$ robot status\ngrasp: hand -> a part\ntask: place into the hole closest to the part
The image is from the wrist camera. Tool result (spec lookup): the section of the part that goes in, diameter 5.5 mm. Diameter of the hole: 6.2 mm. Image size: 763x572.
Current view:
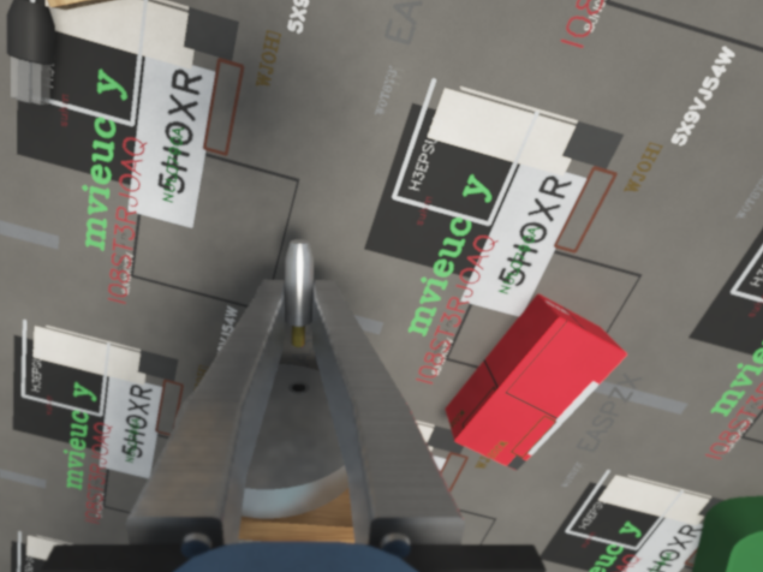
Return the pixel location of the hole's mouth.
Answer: (298, 387)

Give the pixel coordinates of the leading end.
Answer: (298, 345)

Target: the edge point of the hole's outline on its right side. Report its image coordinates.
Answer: (305, 387)

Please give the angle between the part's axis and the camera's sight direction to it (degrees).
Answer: 64.4 degrees

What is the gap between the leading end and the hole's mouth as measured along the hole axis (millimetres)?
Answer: 23.6 mm

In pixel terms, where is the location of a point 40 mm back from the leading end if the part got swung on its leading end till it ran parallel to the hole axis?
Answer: (299, 253)

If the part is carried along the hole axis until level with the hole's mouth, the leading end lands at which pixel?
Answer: (297, 393)

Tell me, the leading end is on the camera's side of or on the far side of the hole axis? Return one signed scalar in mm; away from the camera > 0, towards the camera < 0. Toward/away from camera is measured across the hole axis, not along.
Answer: -3.9

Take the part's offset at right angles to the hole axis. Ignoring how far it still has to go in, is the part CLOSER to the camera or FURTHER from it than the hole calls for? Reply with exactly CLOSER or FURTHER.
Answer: CLOSER

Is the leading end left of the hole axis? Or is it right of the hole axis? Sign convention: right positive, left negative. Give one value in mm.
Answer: -0.4

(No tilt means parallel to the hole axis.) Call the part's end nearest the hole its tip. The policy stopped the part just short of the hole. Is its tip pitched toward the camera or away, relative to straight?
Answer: Its tip is pitched toward the camera.

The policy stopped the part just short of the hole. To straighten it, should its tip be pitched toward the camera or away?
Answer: Its tip should be pitched away from the camera.
